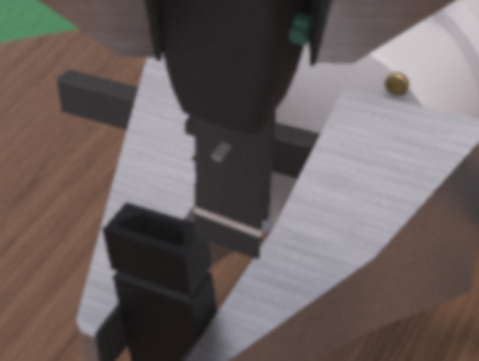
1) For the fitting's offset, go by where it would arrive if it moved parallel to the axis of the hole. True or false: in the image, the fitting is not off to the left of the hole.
True
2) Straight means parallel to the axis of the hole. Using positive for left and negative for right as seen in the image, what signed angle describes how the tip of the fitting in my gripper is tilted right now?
5°
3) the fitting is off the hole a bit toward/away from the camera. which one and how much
toward, 7 mm
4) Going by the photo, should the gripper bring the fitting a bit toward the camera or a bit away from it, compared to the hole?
A bit away from the camera, 7 mm.
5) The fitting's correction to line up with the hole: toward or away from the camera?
Away
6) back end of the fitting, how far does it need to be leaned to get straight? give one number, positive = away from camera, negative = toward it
+4°
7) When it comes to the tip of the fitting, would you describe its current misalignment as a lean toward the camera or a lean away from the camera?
Away
